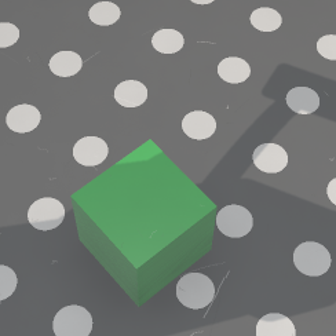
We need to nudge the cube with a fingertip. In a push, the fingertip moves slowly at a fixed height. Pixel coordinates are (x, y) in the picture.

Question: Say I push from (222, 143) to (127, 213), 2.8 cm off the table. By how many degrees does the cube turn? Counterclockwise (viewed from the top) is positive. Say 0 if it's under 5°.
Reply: 33

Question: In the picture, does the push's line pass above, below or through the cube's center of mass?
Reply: Above it

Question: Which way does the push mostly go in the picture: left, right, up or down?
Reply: left
